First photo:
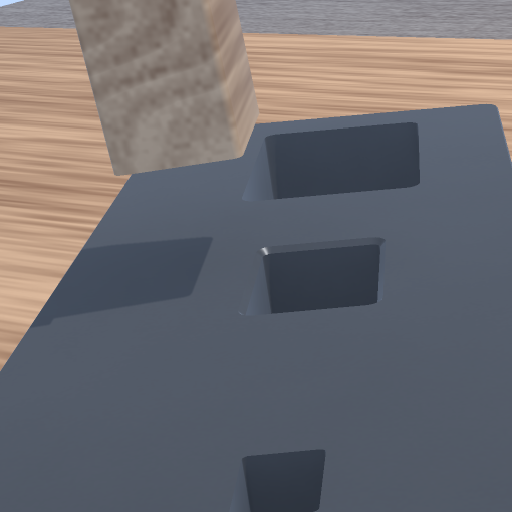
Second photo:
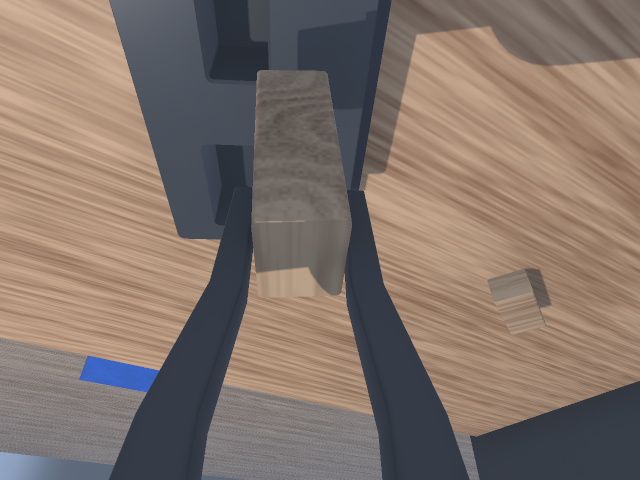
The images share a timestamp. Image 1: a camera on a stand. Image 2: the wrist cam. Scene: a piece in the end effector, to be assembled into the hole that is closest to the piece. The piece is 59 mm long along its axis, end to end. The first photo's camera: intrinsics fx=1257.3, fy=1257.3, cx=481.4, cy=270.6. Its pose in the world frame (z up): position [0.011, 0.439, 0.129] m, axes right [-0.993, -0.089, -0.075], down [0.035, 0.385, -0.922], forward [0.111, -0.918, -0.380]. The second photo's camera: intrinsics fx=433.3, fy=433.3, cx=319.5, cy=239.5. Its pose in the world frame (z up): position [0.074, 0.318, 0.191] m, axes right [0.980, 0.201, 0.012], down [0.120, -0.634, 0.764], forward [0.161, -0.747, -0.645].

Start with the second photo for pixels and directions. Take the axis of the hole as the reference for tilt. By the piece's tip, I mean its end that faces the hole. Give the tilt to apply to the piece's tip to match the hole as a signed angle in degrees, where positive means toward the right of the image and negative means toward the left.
+3°

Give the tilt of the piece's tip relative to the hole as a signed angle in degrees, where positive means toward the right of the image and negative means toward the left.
-3°

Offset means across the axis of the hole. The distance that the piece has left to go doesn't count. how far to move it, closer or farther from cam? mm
closer, 8 mm

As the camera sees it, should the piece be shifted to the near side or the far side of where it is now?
the near side
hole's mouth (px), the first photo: (316, 273)
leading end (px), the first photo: (191, 141)
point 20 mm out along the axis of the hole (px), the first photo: (300, 159)
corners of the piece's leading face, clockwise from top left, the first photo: (145, 128), (260, 110), (242, 157), (112, 176)
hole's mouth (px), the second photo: (235, 41)
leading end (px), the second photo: (292, 112)
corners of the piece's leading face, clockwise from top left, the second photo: (256, 69), (328, 70), (322, 148), (261, 148)
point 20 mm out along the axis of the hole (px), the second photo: (227, 73)
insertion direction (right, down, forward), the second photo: [-0.01, -0.76, 0.64]
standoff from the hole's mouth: 21 mm
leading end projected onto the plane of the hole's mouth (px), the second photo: (294, 76)
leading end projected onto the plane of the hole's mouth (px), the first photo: (210, 259)

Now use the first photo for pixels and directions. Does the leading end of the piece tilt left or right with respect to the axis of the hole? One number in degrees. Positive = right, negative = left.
4

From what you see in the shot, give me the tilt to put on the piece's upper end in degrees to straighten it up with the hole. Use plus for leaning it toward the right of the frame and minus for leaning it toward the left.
4°

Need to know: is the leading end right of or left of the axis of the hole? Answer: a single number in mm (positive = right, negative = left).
-17

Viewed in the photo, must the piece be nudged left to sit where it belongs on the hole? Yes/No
No
